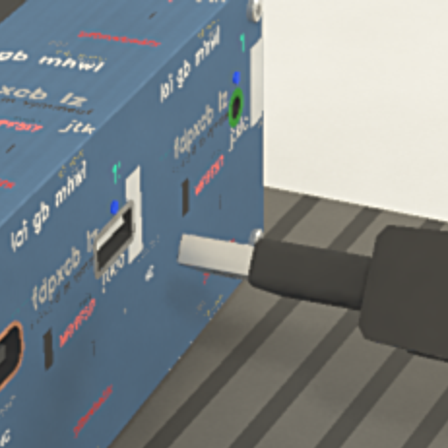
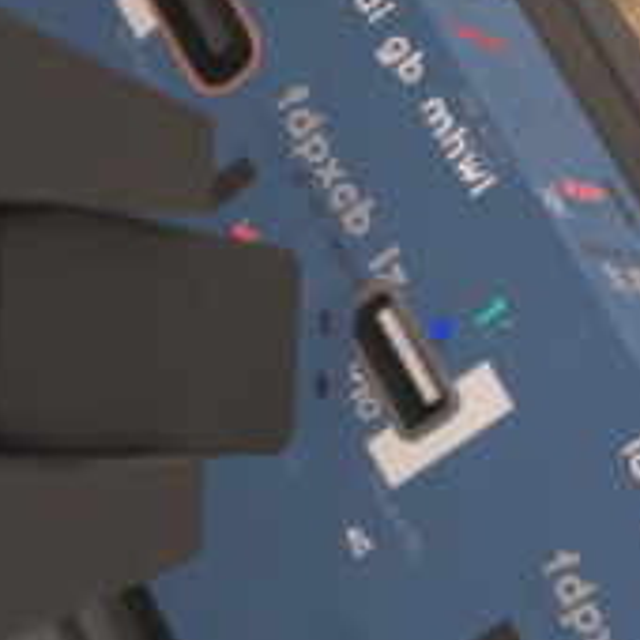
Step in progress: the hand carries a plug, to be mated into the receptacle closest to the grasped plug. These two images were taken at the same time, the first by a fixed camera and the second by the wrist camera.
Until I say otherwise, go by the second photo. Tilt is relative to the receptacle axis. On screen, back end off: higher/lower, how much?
Higher, 2°

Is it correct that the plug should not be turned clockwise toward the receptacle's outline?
Yes
